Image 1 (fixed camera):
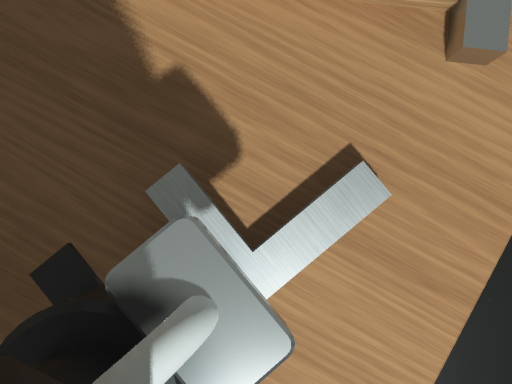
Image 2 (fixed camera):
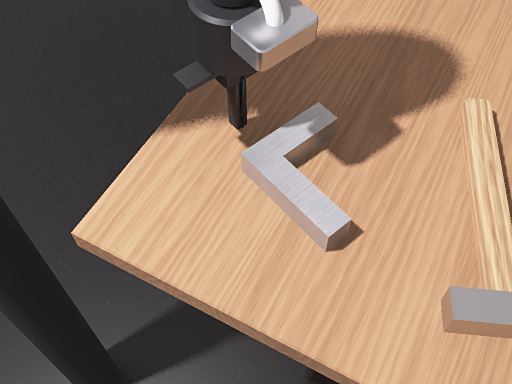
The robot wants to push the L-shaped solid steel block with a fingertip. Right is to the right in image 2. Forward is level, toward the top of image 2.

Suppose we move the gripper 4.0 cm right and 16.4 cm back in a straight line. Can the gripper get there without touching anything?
No.
